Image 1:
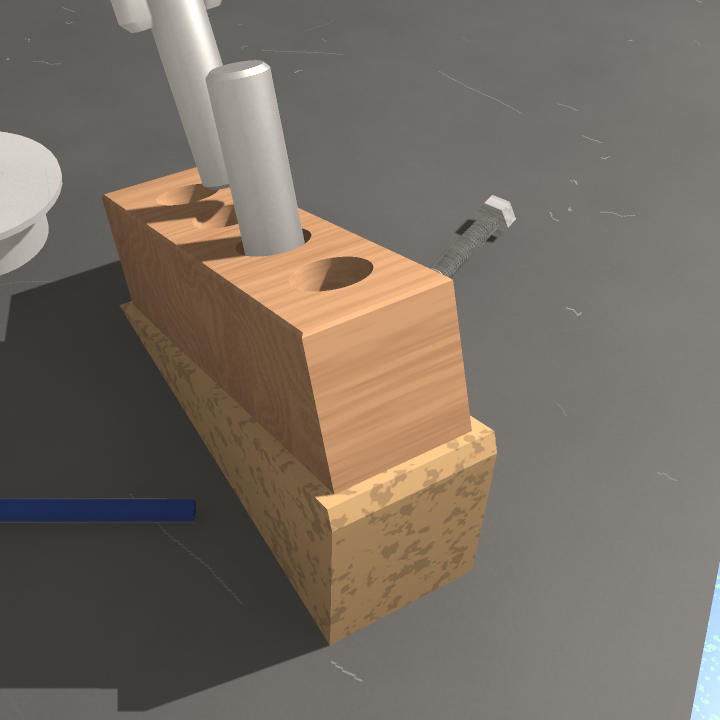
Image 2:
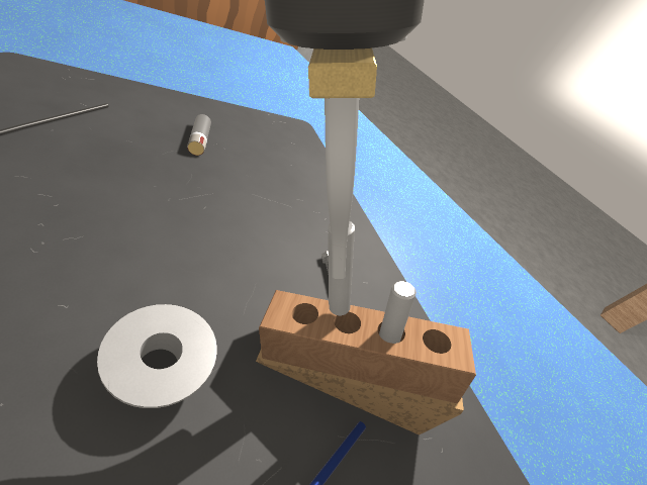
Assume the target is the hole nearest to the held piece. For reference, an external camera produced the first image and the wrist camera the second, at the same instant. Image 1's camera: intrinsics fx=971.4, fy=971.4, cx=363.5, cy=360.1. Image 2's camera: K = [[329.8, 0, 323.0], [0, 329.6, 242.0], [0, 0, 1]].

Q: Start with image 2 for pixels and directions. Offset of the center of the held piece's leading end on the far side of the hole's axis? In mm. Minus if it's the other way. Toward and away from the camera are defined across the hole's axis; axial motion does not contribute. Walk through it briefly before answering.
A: Image 2: tip at (339, 307), hole at (347, 322)
Image 1: tip at (230, 181), hole at (226, 215)
Let g be the gap along the axis, d the offset away from image 2's camera, and s the offset to the right in image 2
s ≈ -5.3 mm
In image 2 it looks 6.6 mm out along the axis: 0.62 g + 0.78 d + 0.02 s = 6.6
In image 1 it looks 6.8 mm out along the axis: 0.96 g + 0.11 d - 0.27 s = 6.8
Solving: g = 5.1 mm, d = 4.6 mm
Answer: +4.6
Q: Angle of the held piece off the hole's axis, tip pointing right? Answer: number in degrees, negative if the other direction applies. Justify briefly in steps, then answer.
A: Tip at (339, 307)
20 mm back along its center line: (340, 283)
If it were straight, that would be at (342, 281)
The difference has a component of 2.6 px left
At about 2.02 px/mm, that's 2.6 / 2.02 = 1.3 mm
Its back end leans asin(1.3 / 20) = 4° that way, so its tip points right
Answer: +4
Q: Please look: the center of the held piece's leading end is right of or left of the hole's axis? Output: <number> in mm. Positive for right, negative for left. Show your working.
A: Tip at (339, 307), hole at (347, 322)
Gap along the axis ≈ 5.0 mm
Pushed straight in, it lands at (338, 313)
Its miss has a component of 9.9 px left
Scale that way ≈ 1.86 px/mm
Offset = 9.9 / 1.86 = 5.3 mm
Answer: -5.3
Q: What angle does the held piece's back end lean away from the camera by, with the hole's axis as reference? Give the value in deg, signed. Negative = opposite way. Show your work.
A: If it were straight, the held piece would be seen about 40° from end-on
It's seen about 37° from end-on
Its back end leans 40 - 37 = 3° towards the camera, so its tip points away from the camera
Answer: -3
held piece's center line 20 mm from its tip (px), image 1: (200, 87)
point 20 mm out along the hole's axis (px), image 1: (204, 120)
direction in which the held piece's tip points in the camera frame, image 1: [0.24, 0.87, 0.43]
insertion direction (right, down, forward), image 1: [0.16, 0.88, 0.45]
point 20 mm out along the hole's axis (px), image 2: (351, 296)
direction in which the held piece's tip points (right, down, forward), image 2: [0.02, 0.75, 0.67]
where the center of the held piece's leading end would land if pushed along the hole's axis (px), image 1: (235, 204)
